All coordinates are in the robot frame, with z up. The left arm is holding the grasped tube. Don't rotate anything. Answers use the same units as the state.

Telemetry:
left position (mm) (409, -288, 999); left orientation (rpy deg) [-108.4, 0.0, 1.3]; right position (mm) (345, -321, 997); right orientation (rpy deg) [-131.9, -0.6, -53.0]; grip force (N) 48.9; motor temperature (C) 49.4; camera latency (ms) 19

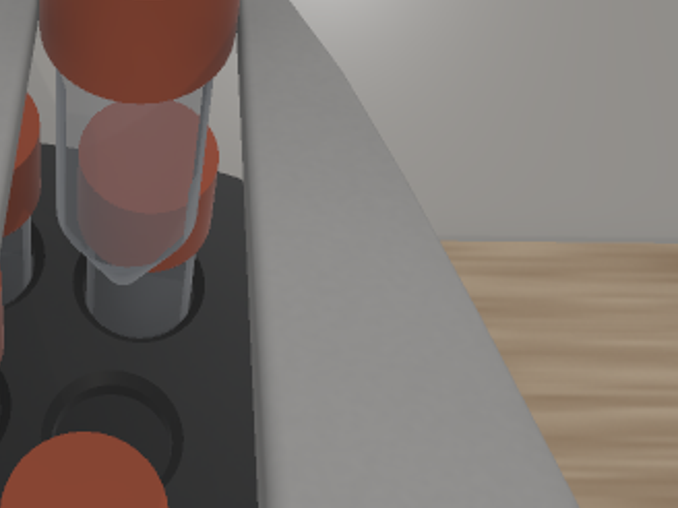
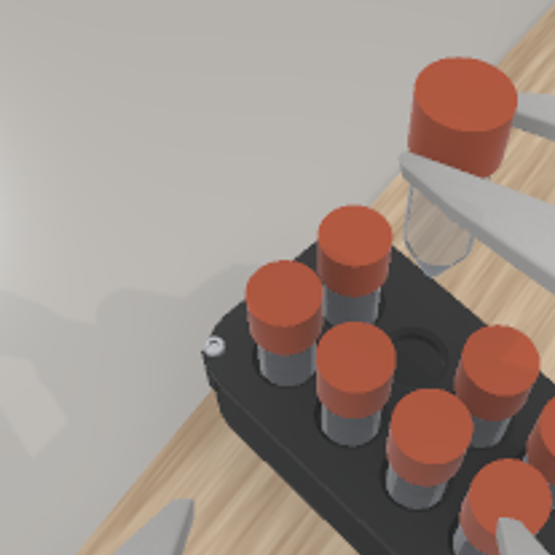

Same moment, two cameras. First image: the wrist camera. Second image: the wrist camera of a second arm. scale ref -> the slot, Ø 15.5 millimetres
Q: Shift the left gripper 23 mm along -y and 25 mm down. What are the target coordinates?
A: (409, -311, 974)
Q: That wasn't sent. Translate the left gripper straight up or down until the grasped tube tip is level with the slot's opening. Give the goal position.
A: (409, -288, 958)
